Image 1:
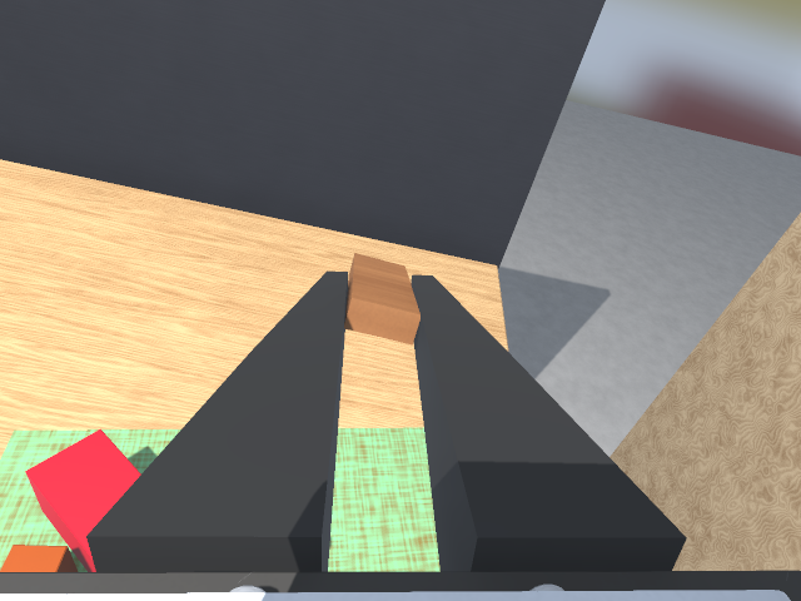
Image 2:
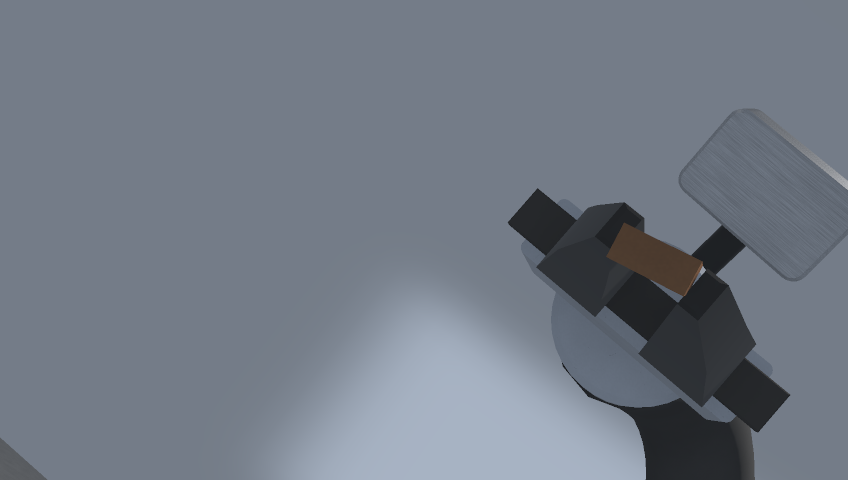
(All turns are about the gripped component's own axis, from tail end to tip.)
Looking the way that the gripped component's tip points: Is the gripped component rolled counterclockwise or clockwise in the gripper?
clockwise

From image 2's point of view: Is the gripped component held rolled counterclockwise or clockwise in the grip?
counterclockwise

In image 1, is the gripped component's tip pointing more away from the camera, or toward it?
away

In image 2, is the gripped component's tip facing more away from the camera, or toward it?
toward

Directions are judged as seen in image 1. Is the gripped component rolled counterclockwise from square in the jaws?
no
